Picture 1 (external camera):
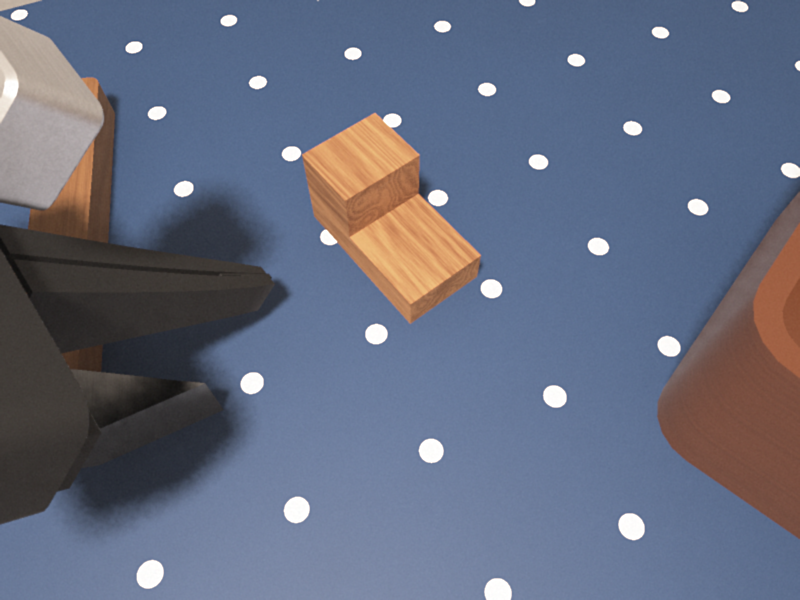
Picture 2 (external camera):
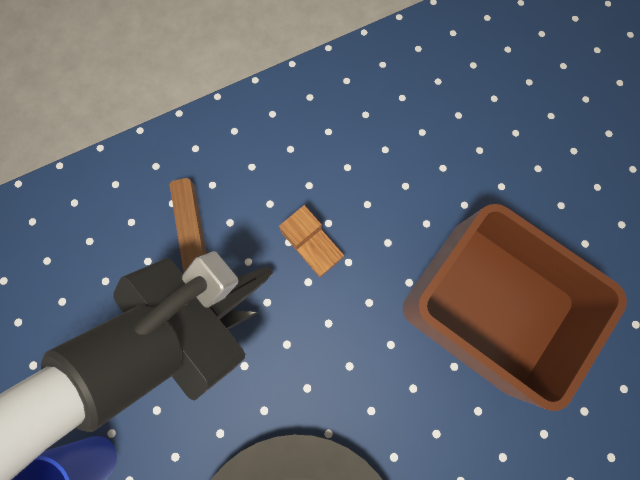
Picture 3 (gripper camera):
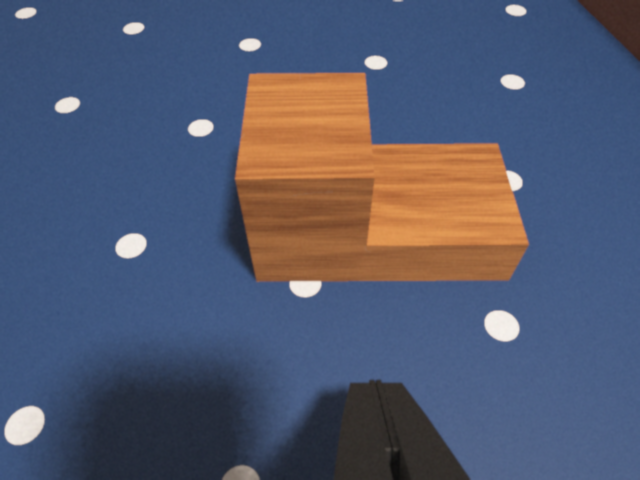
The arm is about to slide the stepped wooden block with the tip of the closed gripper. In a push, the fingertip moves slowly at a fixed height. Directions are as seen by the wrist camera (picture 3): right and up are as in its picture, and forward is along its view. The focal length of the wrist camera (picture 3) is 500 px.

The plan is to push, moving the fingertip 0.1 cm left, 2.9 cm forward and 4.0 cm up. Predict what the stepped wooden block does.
It slides along with almost no turn.
